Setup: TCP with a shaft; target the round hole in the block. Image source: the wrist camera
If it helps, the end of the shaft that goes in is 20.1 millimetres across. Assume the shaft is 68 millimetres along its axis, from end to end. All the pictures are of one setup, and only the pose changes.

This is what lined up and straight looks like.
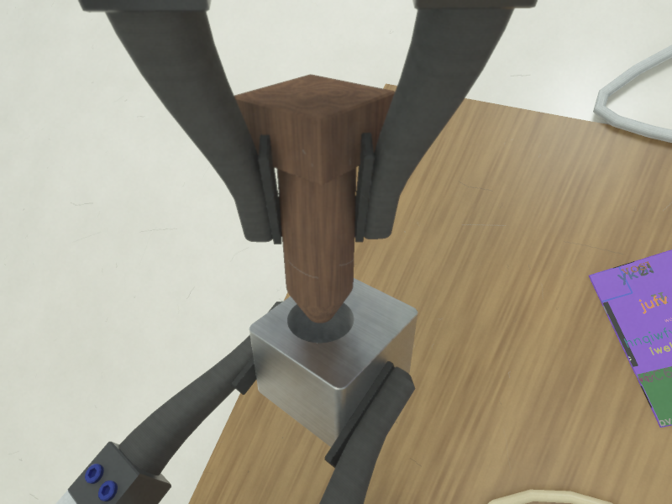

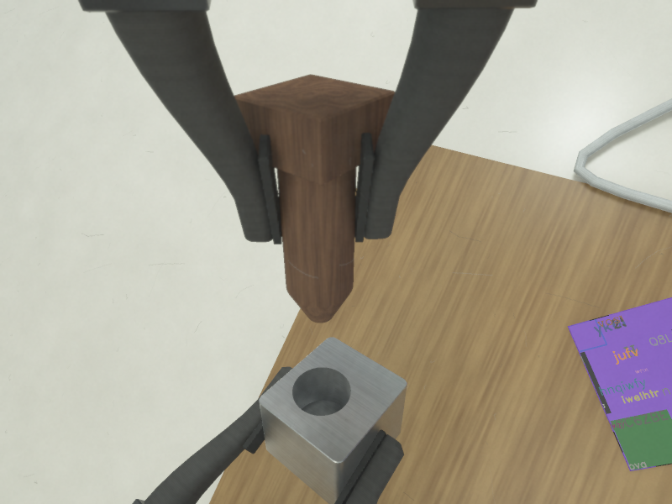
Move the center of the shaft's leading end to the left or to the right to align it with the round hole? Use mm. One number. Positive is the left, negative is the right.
0.2

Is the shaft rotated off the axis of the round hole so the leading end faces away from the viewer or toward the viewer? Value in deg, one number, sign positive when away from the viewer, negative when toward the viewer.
0.0

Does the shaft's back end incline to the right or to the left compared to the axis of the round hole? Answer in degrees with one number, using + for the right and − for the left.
-0.1

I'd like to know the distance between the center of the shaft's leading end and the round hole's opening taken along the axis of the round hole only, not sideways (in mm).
36.9 mm

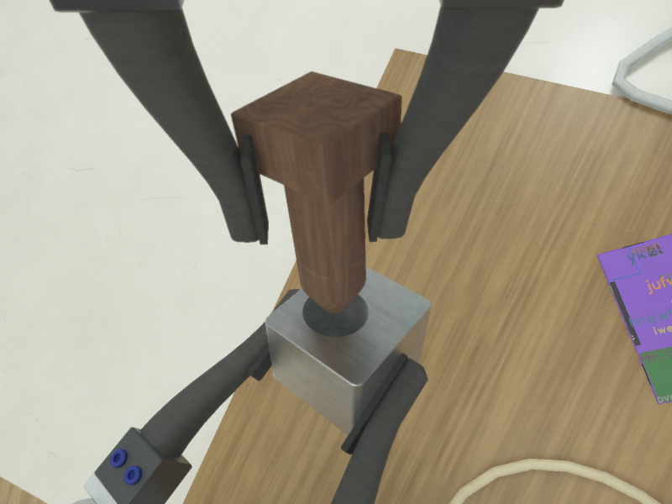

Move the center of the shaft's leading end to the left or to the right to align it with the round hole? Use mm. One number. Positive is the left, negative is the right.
0.0

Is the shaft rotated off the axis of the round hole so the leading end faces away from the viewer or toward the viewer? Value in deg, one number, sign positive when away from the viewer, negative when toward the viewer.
2.9

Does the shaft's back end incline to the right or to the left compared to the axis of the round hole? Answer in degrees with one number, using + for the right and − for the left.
-3.8

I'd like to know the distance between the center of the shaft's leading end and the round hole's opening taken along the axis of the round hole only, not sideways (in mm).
0.9 mm

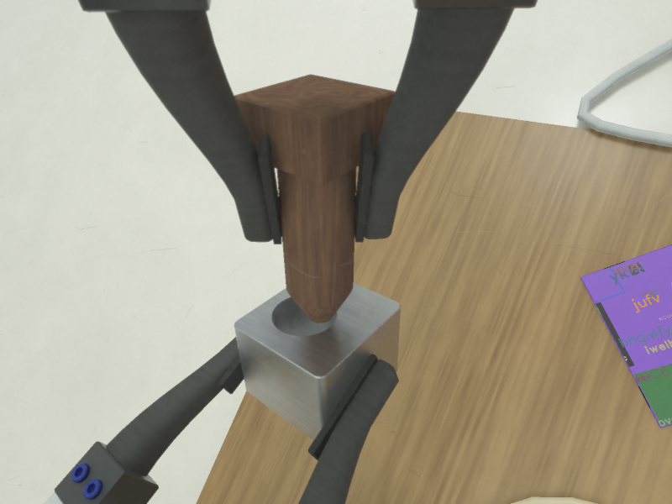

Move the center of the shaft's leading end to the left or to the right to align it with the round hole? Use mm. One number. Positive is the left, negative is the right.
5.0

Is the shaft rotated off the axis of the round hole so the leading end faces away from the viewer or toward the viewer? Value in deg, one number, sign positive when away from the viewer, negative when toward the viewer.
3.7

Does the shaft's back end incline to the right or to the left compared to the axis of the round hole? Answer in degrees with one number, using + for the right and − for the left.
1.4

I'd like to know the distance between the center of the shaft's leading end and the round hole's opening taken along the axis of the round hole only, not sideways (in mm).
1.8 mm

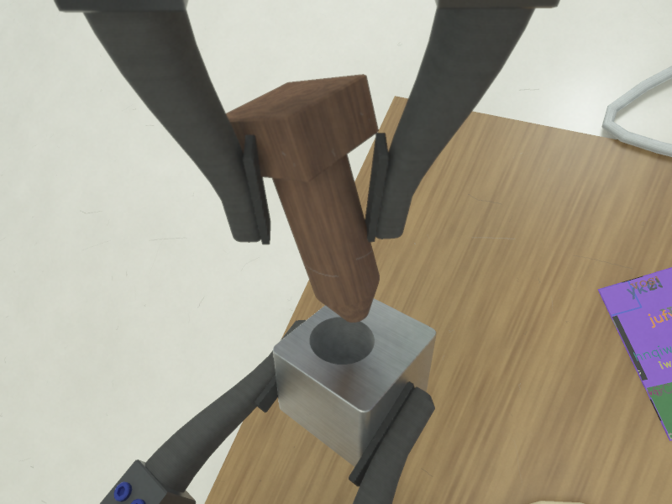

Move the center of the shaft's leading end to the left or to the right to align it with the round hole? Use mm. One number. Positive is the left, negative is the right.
4.3

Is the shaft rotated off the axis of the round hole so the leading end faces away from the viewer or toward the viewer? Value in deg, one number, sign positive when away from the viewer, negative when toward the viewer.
-1.5

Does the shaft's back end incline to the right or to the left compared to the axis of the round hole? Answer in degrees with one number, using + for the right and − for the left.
-15.1

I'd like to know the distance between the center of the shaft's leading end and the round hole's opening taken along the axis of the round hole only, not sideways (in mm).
11.1 mm

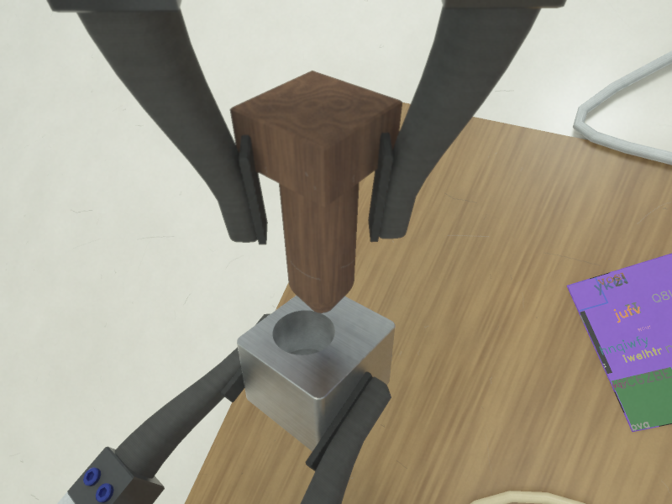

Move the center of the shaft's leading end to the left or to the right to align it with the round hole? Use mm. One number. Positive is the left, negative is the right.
6.3

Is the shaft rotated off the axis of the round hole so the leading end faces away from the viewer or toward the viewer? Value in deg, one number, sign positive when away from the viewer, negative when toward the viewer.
9.2

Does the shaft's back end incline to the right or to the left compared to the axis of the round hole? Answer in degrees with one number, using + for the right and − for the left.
-0.3

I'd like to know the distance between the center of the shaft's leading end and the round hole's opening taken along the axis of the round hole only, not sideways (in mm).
12.6 mm

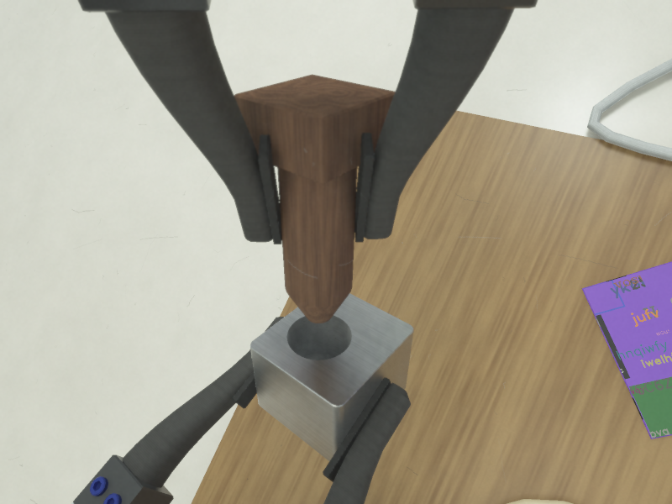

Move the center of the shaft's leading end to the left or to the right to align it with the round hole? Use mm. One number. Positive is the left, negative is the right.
0.0

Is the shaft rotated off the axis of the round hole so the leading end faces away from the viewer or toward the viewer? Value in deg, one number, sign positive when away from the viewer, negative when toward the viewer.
-0.3

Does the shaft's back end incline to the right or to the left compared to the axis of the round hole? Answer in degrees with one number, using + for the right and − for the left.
0.4

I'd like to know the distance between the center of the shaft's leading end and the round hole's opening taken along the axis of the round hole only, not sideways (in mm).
9.4 mm

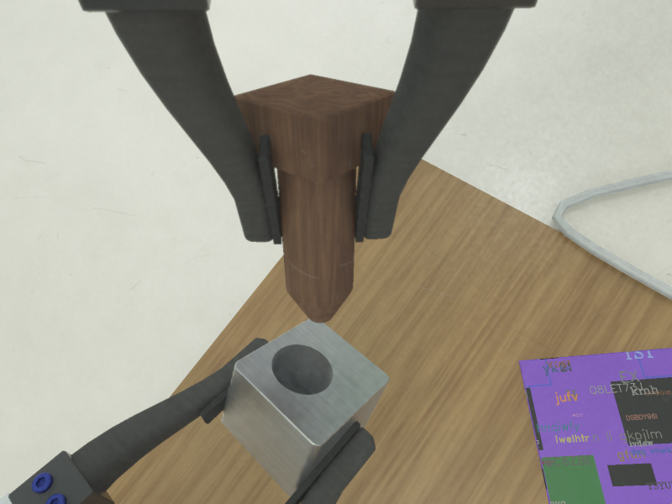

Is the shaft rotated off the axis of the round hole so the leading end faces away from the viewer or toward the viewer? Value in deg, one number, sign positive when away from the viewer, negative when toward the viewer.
5.0

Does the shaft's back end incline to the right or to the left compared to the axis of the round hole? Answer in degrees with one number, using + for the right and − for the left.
-15.9

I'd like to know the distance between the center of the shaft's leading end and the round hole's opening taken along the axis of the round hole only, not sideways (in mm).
22.2 mm
